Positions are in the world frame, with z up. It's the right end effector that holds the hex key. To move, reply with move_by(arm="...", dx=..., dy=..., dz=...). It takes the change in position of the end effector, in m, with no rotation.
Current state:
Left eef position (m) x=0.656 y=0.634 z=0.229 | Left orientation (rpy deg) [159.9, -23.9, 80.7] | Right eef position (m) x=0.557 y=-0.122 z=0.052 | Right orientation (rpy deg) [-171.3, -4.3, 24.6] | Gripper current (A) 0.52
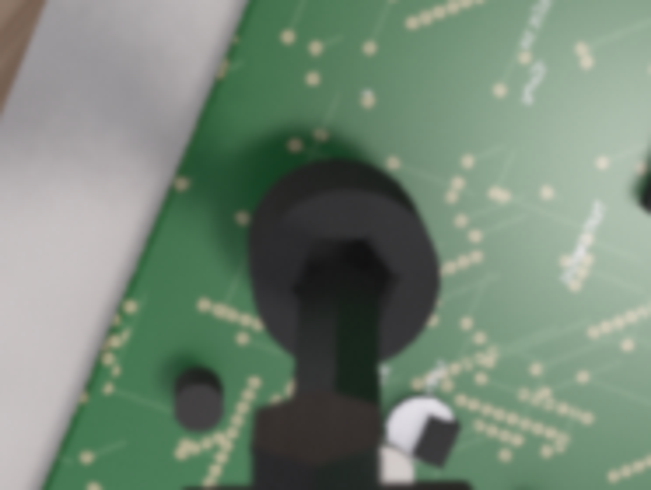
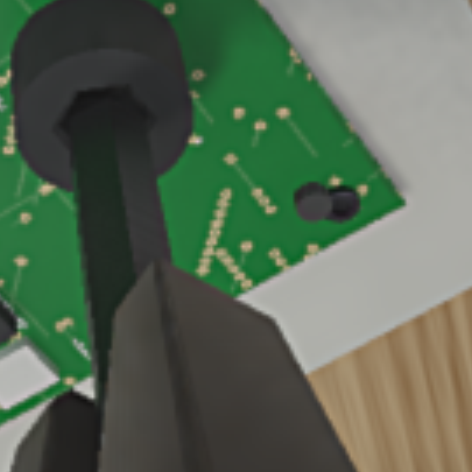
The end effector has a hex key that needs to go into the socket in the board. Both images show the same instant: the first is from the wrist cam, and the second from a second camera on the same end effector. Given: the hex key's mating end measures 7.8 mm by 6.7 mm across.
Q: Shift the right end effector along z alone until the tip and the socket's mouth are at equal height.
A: move_by(arm="right", dx=0.000, dy=0.000, dz=-0.003)

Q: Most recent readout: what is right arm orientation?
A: [-171.3, -4.3, 24.6]
